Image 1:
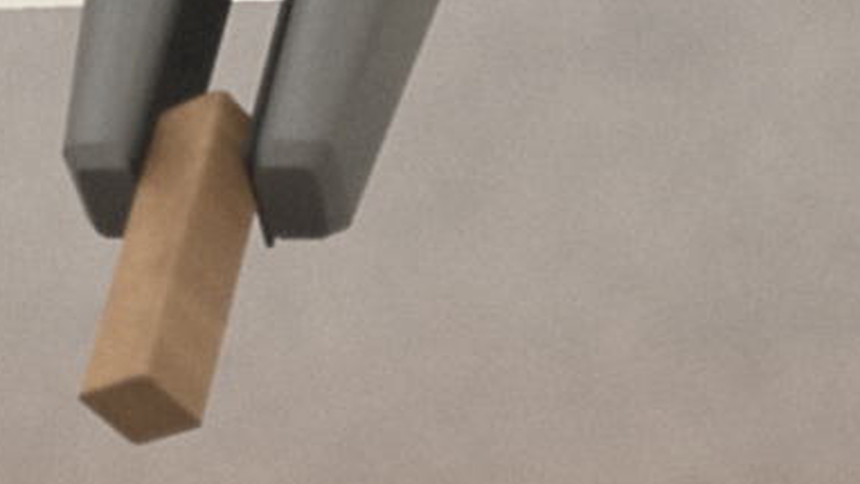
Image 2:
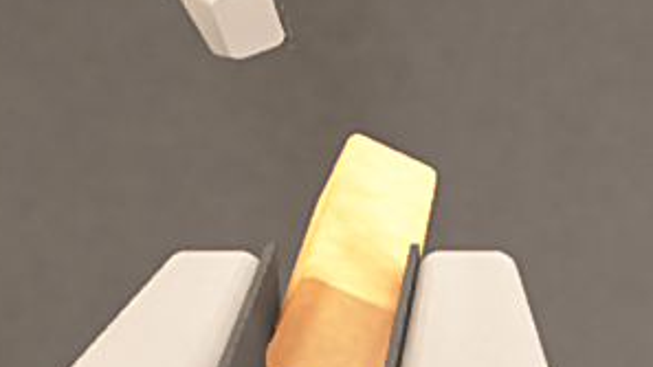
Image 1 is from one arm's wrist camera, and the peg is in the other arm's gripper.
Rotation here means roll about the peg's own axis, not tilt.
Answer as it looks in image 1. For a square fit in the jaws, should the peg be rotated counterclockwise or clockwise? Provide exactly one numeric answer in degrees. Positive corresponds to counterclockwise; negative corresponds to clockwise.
-27
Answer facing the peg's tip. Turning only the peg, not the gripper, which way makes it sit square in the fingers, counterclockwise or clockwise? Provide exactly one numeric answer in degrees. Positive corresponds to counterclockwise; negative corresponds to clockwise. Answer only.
-27
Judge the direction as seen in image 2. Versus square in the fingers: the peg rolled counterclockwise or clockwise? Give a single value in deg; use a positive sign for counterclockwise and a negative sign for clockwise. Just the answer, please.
-27
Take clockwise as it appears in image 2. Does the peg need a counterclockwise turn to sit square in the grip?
yes
